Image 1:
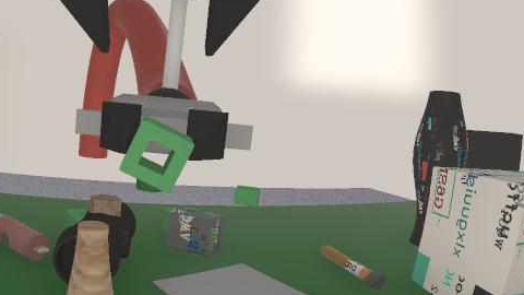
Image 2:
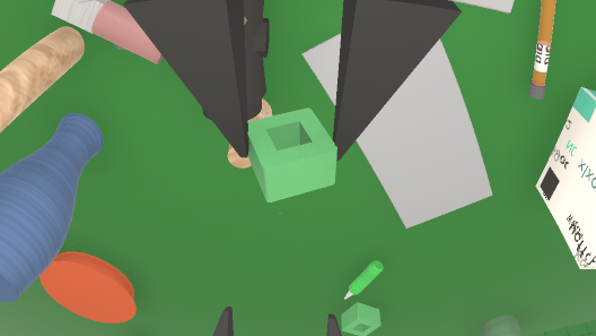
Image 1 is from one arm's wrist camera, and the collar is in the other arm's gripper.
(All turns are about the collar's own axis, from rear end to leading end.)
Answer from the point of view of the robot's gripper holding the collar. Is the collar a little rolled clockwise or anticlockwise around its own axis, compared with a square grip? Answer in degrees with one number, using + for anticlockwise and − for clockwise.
21

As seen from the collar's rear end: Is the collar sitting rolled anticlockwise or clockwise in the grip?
anticlockwise

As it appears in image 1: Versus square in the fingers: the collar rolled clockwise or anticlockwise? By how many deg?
21 degrees clockwise
